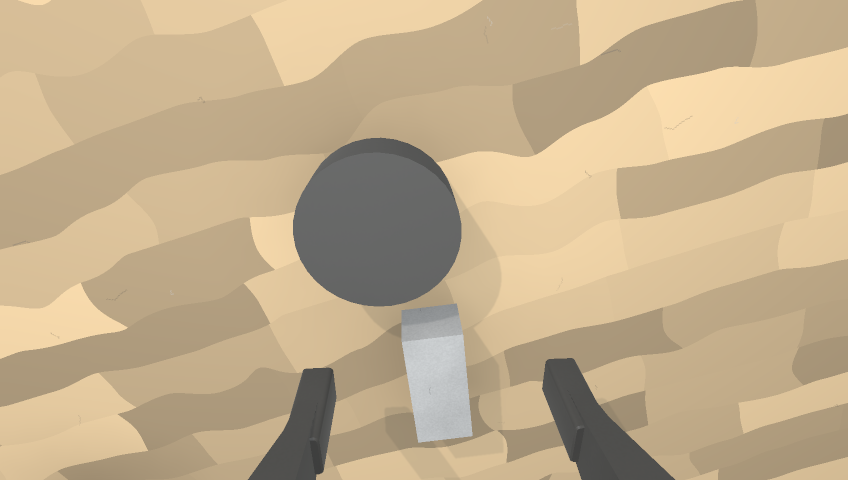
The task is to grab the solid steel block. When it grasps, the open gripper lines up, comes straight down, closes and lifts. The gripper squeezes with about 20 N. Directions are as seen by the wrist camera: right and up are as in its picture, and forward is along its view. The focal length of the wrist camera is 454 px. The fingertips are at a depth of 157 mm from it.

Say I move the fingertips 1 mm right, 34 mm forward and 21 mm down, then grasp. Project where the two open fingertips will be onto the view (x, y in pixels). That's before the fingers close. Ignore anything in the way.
(353, 407) and (524, 400)

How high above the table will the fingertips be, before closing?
8 mm

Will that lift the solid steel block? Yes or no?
Yes
